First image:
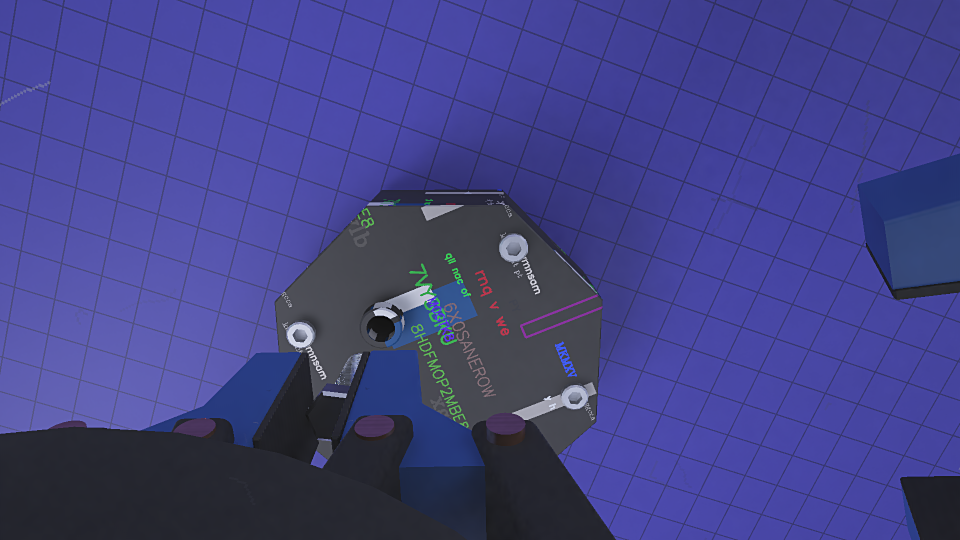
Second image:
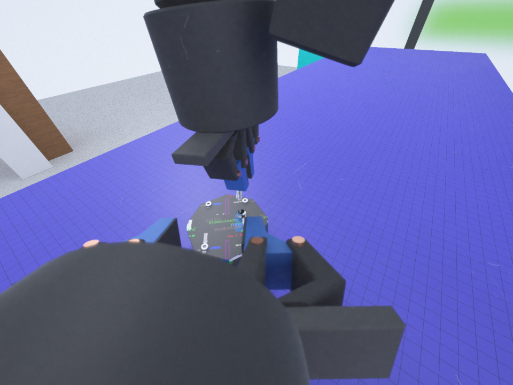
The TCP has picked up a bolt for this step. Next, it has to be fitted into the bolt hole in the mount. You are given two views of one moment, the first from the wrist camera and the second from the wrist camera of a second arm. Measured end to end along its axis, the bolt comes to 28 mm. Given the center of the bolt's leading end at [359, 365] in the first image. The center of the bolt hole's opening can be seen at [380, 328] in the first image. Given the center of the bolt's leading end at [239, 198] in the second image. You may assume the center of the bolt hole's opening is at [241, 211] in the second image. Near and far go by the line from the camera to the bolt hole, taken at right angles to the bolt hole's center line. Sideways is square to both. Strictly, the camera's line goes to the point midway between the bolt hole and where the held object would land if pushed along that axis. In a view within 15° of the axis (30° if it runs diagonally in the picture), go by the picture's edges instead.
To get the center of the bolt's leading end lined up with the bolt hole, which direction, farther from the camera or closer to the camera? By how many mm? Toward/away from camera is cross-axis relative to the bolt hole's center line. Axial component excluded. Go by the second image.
Closer, 2.7 mm
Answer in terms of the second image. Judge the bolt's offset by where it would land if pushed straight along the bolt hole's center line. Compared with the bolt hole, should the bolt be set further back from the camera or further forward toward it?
Further forward
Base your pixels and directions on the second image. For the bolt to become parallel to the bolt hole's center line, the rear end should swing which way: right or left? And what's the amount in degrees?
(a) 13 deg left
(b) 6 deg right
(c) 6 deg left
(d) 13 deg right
c
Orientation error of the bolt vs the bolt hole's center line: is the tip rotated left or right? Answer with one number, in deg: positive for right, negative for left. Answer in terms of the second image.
-6
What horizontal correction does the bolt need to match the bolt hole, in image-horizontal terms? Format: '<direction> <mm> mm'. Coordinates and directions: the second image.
right 0.7 mm
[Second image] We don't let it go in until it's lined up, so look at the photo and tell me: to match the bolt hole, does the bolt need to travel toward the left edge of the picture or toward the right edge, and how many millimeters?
Toward the right edge, 0.7 mm
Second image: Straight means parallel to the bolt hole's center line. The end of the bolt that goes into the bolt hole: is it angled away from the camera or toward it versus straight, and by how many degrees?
Away from the camera, 4°
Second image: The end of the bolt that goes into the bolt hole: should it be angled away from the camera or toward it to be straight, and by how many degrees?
Toward the camera, 4°
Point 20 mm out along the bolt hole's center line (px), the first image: [367, 365]
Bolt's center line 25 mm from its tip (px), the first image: [337, 411]
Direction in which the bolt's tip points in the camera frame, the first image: [-0.05, -0.14, 0.99]
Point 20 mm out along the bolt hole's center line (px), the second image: [239, 196]
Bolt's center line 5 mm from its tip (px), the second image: [239, 194]
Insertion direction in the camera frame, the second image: [0.02, 0.74, 0.67]
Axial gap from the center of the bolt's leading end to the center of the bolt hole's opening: 15.8 mm
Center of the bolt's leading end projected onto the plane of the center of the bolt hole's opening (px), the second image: [240, 209]
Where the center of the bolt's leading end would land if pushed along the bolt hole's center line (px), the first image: [371, 336]
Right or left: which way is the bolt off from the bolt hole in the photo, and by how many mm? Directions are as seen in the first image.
Left, 1.4 mm
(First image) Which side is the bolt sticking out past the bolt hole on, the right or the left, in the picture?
left
